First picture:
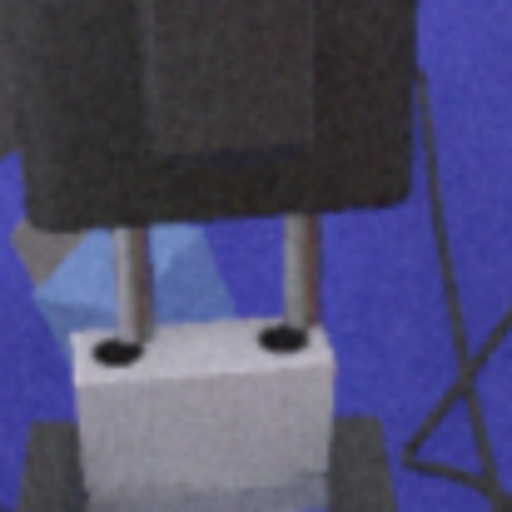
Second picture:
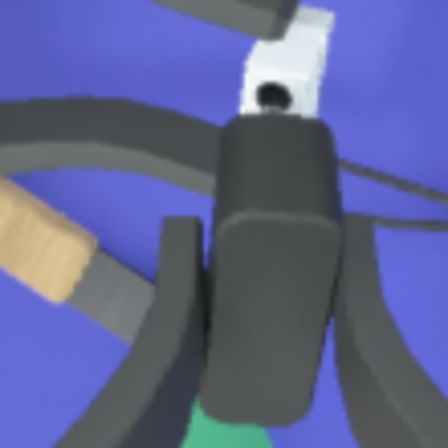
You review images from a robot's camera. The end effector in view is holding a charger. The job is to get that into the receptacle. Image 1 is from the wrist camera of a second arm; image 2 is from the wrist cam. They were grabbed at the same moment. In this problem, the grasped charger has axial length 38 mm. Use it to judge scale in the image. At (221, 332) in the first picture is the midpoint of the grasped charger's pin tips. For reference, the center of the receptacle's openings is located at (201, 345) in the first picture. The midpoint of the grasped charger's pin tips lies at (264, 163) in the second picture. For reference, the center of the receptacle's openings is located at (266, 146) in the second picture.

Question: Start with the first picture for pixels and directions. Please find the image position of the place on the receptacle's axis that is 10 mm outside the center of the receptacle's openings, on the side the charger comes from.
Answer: (199, 270)
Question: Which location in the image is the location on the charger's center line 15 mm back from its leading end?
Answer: (216, 203)
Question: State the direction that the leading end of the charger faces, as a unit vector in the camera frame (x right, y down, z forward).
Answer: [0.05, 0.90, 0.42]
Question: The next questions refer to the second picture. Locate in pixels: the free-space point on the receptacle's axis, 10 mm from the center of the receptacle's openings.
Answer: (251, 181)
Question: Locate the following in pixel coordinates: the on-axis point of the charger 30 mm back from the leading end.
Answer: (266, 290)
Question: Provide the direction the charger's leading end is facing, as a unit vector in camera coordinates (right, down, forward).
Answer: [0.01, -0.63, 0.78]
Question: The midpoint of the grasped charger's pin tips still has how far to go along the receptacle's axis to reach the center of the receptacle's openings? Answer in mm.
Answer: 1.4 mm
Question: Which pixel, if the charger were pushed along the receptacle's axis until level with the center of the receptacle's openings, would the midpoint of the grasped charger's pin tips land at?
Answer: (266, 158)
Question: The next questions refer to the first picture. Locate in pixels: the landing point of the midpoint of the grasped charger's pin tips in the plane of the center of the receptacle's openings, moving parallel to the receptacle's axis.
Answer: (221, 342)
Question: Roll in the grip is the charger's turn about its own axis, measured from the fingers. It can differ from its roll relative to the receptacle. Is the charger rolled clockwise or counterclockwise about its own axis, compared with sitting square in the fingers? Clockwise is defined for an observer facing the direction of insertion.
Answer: clockwise
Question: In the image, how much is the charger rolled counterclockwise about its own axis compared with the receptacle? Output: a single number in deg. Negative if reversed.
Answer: 0.4
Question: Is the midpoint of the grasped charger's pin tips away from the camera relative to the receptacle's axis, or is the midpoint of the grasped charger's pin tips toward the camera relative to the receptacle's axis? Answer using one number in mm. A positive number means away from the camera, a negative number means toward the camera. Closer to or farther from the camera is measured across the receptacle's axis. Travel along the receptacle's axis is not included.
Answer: 0.6
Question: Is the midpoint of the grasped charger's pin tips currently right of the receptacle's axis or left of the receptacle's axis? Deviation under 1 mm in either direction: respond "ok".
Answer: right
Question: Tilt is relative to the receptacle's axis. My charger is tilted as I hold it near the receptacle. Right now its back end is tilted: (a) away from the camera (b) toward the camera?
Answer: a
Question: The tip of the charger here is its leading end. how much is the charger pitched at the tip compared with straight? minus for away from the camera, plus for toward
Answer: +13.4°
